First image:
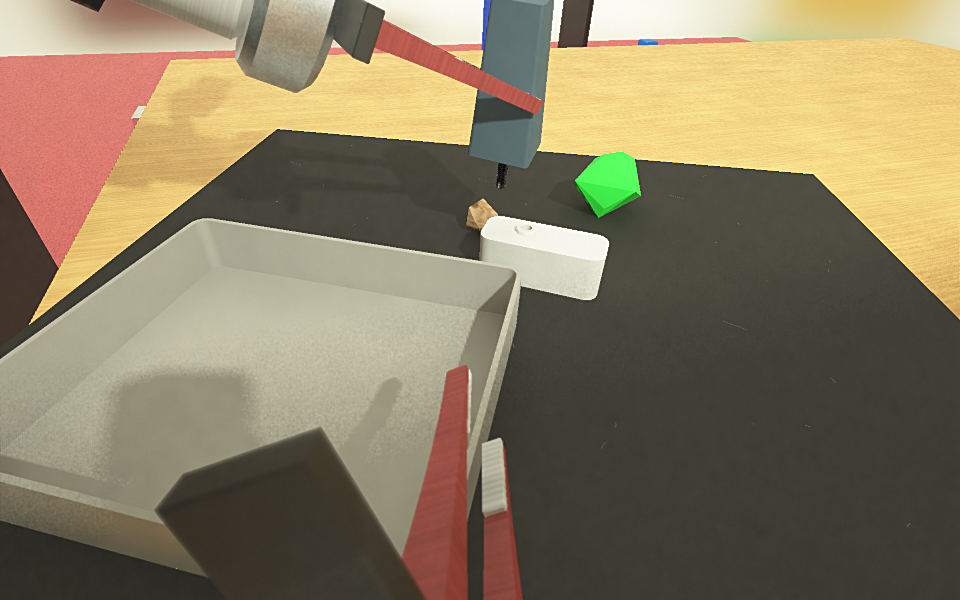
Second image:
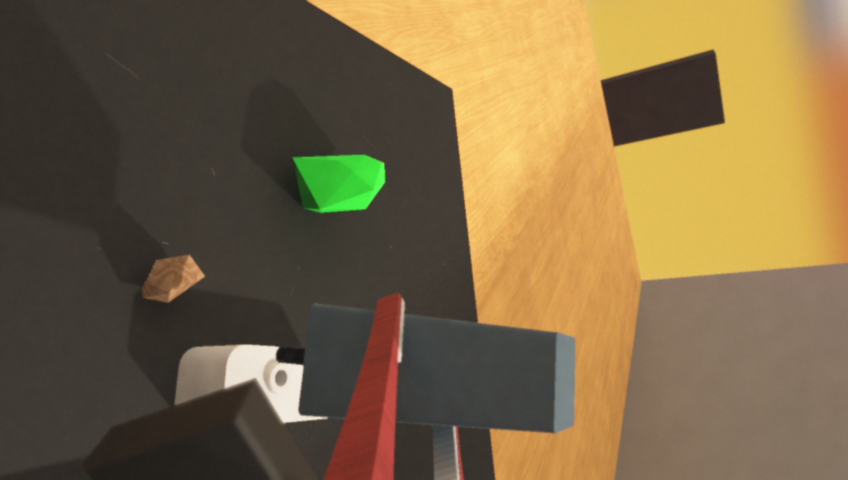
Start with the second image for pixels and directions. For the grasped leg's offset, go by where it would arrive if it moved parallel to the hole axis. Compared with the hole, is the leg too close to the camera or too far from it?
Too close
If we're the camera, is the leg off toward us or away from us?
toward us
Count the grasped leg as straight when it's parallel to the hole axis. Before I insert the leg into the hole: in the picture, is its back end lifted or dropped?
Dropped
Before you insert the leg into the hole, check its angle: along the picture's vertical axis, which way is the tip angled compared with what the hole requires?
Up
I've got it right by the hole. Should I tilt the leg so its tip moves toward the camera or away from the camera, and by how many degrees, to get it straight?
Tip away from the camera, 3.7°
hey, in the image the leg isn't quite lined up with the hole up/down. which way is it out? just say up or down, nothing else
up
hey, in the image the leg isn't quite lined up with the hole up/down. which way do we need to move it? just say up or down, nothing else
down
